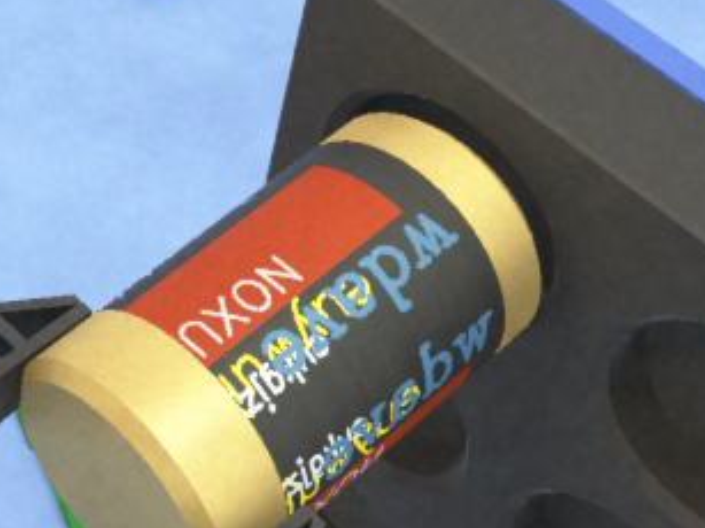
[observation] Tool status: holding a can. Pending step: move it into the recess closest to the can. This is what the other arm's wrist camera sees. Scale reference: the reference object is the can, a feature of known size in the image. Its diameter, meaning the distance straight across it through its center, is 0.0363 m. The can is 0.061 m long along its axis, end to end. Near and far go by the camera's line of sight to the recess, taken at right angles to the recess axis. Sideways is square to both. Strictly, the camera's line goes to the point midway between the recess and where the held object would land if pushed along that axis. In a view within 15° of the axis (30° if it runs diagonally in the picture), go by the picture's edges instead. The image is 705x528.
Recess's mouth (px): [433, 216]
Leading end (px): [439, 221]
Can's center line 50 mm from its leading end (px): [174, 436]
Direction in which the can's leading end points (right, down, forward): [0.74, -0.55, 0.38]
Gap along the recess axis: 5 mm
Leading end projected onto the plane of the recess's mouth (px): [464, 200]
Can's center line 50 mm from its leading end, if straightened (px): [178, 440]
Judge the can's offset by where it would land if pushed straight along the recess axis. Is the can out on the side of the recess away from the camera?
No
